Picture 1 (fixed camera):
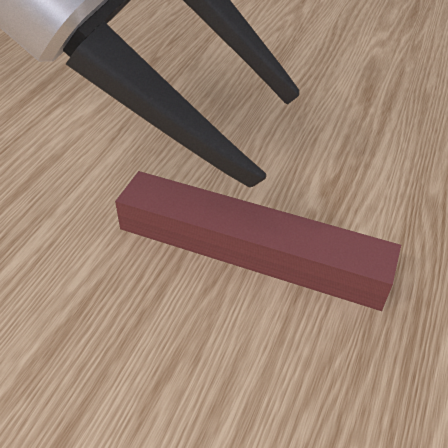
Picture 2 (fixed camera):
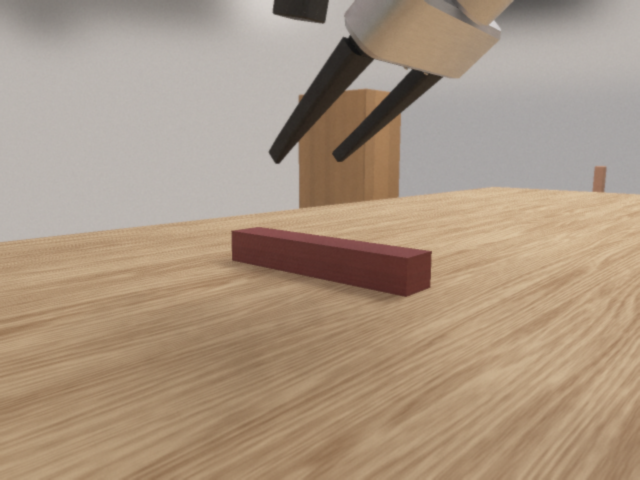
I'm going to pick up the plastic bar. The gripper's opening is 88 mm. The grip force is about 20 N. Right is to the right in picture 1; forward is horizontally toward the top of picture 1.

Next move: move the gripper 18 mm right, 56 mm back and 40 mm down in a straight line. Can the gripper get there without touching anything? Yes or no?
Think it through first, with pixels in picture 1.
Path of the gripper's tip: (278, 136) to (306, 241)
Height above the table: 108 mm to 68 mm
Nothing is in the way.
Answer: Yes
